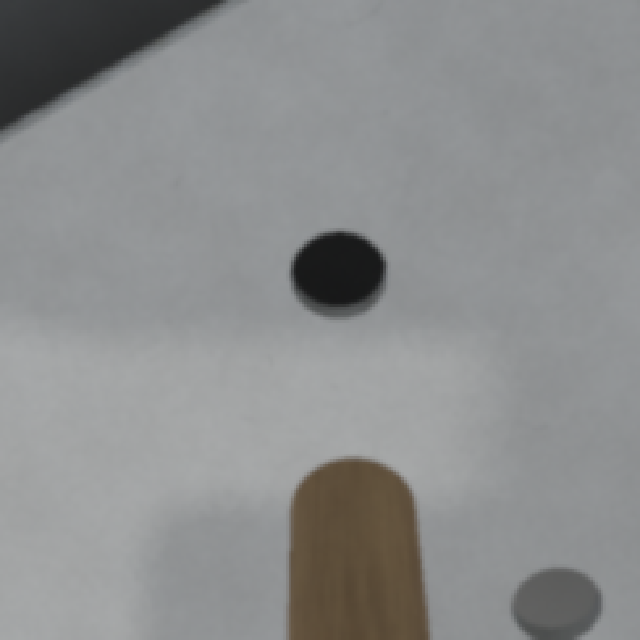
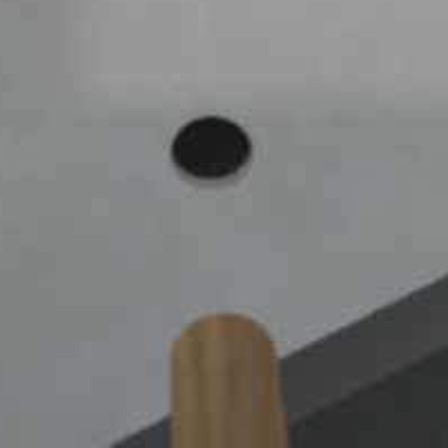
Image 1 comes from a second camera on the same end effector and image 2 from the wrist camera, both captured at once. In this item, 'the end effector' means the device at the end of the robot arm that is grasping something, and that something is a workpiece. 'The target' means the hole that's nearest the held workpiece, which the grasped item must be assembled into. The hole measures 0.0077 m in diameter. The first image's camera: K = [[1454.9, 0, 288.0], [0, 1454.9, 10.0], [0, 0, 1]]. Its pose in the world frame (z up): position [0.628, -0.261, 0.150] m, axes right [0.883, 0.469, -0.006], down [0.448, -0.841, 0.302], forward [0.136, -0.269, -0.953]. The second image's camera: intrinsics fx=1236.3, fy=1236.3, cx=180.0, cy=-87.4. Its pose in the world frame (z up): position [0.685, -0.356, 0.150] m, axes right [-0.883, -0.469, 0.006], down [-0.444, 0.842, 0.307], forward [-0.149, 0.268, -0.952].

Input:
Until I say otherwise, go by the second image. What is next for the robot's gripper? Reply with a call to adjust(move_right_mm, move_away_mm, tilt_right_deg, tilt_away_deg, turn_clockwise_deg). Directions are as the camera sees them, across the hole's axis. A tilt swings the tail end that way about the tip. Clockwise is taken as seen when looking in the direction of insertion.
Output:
adjust(0.0, 0.1, -1, 0, 0)
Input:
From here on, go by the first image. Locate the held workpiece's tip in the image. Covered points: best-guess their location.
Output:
(353, 512)
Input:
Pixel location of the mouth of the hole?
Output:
(338, 275)
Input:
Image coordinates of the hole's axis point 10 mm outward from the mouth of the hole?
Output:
(342, 341)
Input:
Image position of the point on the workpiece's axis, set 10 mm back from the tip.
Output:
(358, 631)
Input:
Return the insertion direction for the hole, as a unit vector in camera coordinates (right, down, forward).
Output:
[0.01, -0.30, 0.95]
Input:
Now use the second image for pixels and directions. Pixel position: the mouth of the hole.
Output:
(211, 153)
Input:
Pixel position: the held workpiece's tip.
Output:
(223, 358)
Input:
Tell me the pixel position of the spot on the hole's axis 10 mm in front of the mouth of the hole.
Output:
(215, 211)
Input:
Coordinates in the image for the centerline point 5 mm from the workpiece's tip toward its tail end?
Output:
(227, 407)
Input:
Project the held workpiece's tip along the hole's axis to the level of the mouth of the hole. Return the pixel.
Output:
(211, 152)
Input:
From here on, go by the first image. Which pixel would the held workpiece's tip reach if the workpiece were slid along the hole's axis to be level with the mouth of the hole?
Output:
(339, 276)
